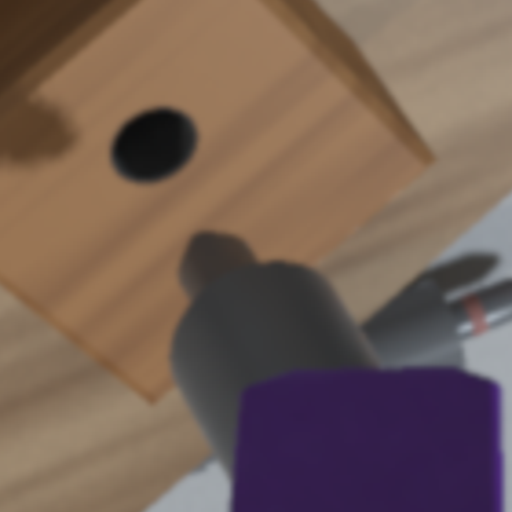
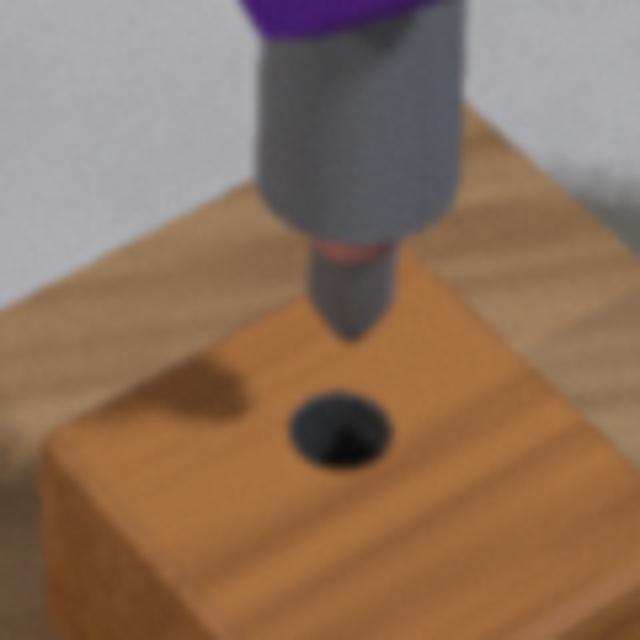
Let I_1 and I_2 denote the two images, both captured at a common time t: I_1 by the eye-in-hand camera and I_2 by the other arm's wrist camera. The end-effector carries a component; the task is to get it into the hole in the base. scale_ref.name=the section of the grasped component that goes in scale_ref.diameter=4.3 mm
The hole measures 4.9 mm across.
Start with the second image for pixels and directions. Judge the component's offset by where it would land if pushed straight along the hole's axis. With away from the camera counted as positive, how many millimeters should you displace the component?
1.0 mm
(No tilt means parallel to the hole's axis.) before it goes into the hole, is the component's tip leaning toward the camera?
yes
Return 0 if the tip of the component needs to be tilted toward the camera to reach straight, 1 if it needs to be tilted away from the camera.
1
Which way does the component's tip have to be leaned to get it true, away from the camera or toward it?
Away
